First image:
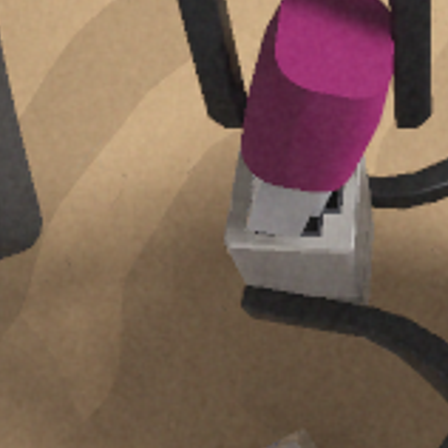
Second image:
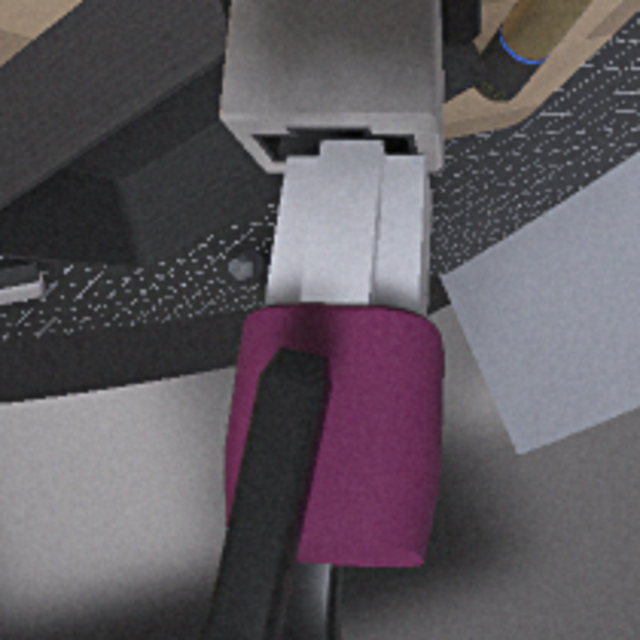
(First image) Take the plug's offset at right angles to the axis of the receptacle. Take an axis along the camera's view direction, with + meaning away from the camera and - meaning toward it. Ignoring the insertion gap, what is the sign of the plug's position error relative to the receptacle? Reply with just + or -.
-
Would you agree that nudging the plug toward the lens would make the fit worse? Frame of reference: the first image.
Yes
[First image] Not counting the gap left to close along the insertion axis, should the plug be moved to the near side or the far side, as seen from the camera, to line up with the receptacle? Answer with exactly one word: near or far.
far
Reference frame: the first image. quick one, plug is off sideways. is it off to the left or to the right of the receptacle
to the left
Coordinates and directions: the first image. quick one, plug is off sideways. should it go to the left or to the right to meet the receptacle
to the right
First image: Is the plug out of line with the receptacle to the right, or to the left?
left
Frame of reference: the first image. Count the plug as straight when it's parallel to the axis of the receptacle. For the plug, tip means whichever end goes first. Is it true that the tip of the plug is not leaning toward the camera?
Yes
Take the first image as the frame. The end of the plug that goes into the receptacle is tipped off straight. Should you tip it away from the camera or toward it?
toward
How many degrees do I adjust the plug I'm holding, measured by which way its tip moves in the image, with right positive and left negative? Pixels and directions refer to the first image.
18°
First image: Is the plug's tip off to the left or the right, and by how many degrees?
The left, 18°
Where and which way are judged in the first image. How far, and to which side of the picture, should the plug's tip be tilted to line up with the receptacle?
18° to the right
